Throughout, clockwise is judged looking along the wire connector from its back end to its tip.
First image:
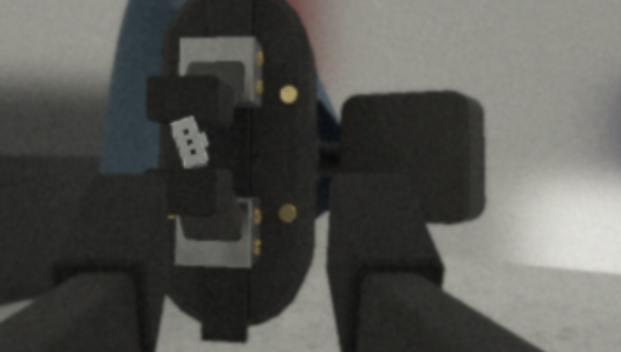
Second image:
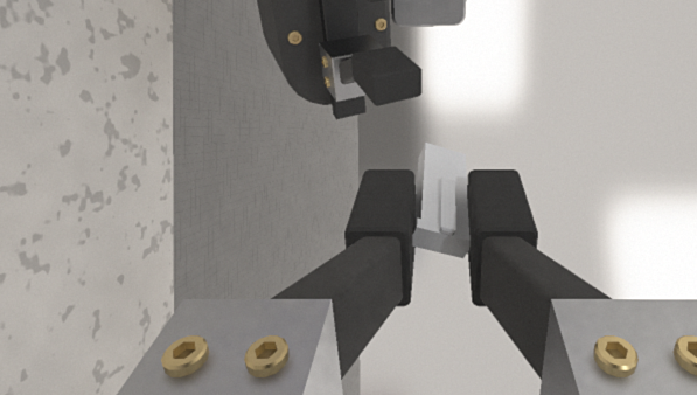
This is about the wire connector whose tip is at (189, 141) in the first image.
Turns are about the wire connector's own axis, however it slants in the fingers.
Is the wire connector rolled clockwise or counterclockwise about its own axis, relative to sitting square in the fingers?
Clockwise
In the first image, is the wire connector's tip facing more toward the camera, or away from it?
Toward
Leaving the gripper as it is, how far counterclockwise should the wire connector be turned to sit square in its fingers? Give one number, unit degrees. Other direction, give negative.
21
